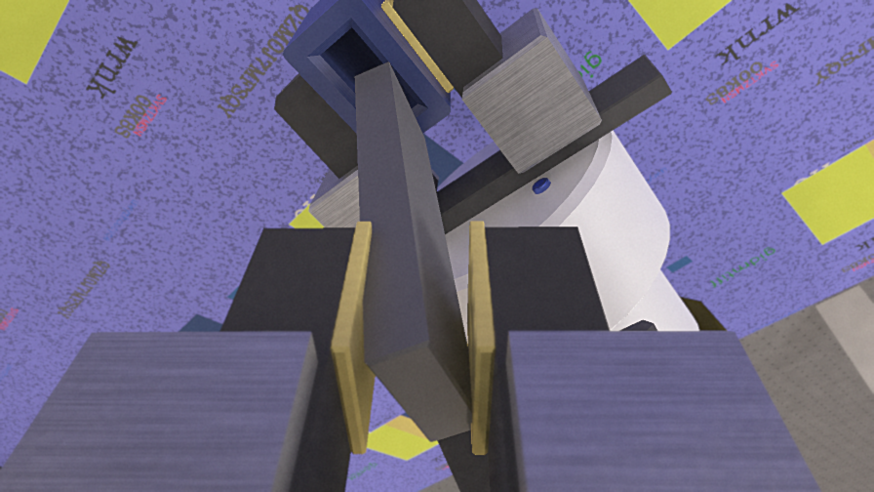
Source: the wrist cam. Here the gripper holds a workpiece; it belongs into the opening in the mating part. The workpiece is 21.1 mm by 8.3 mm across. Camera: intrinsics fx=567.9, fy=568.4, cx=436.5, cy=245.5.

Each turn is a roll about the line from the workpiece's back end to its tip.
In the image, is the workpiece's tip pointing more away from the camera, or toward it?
Away

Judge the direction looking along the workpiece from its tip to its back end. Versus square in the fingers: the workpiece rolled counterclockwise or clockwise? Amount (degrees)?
Clockwise, 20°
